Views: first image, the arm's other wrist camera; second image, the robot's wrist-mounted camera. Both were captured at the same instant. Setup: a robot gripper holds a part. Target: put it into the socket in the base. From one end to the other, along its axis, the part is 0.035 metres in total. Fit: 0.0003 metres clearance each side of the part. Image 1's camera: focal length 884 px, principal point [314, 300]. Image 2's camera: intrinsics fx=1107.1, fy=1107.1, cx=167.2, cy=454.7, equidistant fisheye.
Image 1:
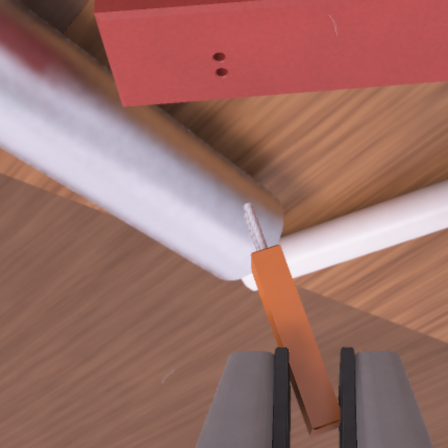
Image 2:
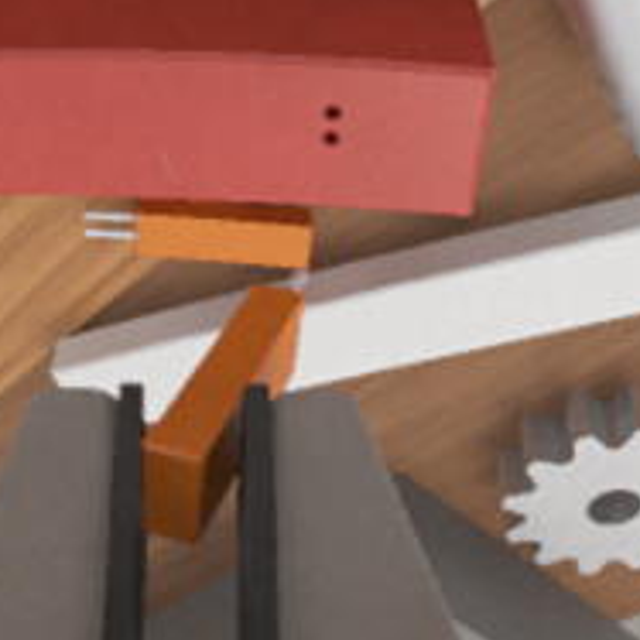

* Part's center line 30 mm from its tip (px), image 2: [192, 459]
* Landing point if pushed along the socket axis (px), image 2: [304, 123]
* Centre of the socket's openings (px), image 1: [220, 65]
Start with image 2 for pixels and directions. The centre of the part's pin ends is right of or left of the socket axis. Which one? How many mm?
Left, 3.1 mm
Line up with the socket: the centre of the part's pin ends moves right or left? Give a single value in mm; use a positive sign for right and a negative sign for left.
3.1
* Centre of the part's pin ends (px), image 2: [300, 289]
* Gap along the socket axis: 29.5 mm
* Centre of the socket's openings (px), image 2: [331, 126]
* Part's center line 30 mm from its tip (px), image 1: [315, 396]
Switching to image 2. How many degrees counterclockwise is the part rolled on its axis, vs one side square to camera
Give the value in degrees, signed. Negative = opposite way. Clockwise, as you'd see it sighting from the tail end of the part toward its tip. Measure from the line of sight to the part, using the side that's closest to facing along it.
22
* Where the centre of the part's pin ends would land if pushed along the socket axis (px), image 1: [239, 65]
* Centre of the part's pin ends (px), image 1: [247, 209]
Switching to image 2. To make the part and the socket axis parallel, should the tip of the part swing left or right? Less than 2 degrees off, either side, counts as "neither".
Left
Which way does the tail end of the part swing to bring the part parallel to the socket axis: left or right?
Right
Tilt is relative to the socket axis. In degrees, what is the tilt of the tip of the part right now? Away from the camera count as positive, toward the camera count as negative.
+16°
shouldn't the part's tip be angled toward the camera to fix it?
yes
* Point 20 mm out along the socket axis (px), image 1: [224, 159]
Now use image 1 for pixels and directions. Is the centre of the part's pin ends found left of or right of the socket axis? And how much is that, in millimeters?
Right, 3.2 mm
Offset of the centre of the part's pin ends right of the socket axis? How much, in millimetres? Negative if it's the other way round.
3.2
